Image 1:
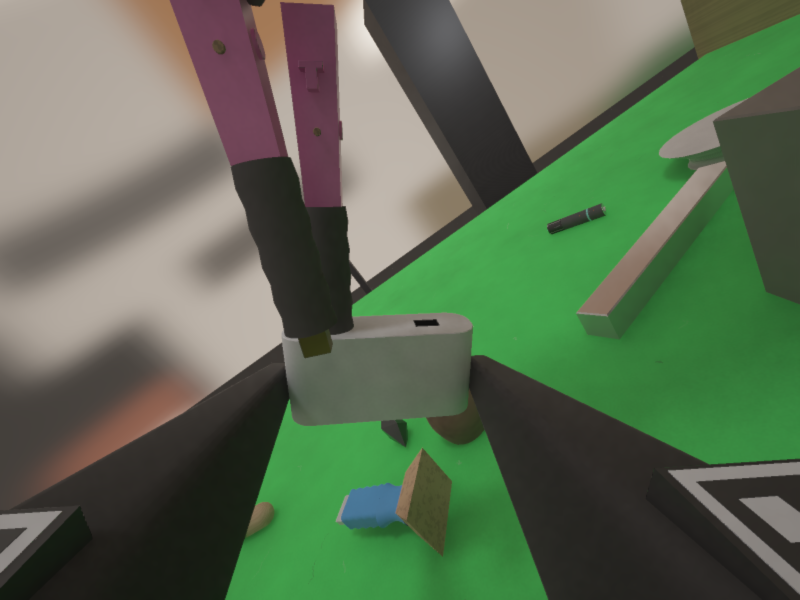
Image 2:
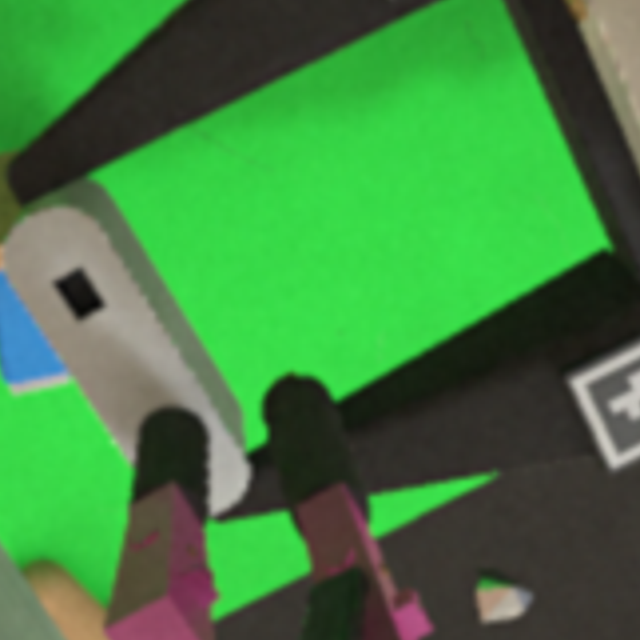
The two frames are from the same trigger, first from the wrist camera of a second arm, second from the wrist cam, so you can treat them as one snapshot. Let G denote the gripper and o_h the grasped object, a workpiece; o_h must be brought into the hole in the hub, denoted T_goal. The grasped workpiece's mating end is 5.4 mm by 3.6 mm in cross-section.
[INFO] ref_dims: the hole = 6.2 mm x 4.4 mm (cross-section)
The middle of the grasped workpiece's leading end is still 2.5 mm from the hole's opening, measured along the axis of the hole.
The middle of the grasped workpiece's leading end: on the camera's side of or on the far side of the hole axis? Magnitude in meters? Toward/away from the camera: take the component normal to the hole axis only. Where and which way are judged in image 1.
camera's side, 0.0193 m
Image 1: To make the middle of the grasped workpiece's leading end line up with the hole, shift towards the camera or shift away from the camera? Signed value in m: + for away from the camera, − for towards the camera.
+0.0193
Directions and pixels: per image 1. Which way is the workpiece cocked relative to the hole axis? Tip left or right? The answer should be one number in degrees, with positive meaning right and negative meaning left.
+10
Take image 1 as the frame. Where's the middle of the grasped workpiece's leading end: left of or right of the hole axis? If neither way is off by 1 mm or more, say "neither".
left
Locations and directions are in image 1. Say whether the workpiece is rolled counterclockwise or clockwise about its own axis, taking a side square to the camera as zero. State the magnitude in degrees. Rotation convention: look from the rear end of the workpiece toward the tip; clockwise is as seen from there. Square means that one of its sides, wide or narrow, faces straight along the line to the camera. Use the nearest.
clockwise, 15°
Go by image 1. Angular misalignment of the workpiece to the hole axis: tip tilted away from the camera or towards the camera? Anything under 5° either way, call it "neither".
neither
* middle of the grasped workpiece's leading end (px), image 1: (319, 351)
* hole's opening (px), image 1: (426, 322)
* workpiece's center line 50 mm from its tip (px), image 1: (229, 58)
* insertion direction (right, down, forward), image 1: [0.01, 0.95, 0.31]
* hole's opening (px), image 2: (79, 294)
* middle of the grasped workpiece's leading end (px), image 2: (291, 389)
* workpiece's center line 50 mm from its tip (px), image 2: (354, 583)
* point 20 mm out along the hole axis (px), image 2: (67, 333)
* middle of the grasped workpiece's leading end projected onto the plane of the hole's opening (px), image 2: (290, 384)
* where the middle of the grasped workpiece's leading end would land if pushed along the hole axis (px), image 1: (320, 362)
